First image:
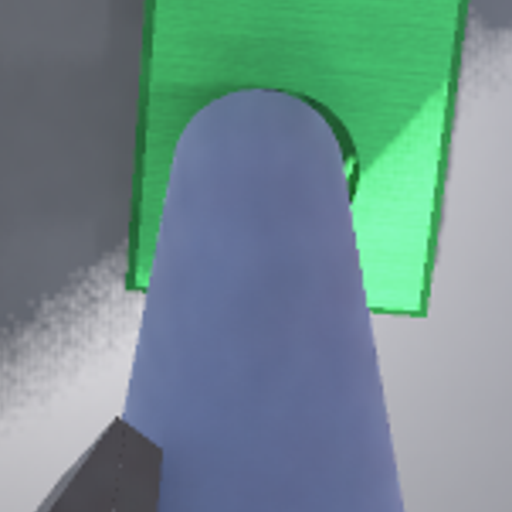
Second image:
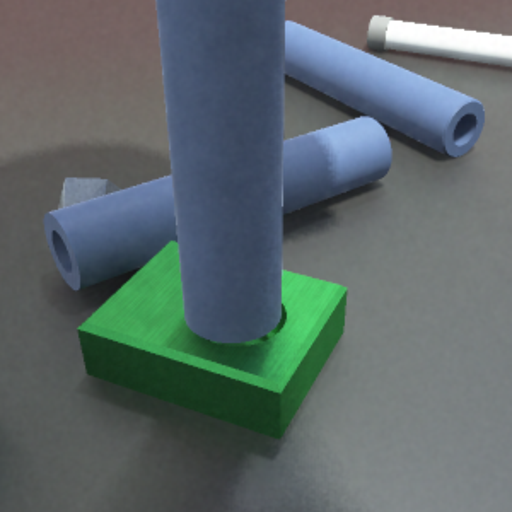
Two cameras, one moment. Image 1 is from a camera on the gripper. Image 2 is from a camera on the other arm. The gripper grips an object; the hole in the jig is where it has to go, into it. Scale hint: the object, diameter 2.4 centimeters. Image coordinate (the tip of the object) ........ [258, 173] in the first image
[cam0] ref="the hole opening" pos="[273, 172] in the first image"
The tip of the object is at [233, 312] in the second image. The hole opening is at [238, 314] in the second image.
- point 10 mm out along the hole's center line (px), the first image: [273, 194]
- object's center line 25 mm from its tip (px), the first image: [257, 230]
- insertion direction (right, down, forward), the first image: [-0.02, -0.31, 0.95]
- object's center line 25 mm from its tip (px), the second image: [229, 224]
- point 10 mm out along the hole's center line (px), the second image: [237, 282]
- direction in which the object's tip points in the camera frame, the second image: [-0.02, 0.79, 0.61]
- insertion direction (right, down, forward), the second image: [-0.02, 0.78, 0.62]
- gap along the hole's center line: 2.3 mm
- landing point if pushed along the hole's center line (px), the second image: [233, 319]
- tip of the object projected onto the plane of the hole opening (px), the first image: [258, 168]

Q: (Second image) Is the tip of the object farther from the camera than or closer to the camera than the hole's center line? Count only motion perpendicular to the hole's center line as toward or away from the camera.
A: closer

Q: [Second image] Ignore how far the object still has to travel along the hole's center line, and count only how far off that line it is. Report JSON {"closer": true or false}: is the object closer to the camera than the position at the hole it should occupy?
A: {"closer": true}

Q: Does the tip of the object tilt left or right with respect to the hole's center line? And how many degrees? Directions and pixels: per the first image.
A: 1 deg left

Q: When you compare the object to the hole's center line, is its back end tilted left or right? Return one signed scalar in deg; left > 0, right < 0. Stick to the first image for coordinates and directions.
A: -1
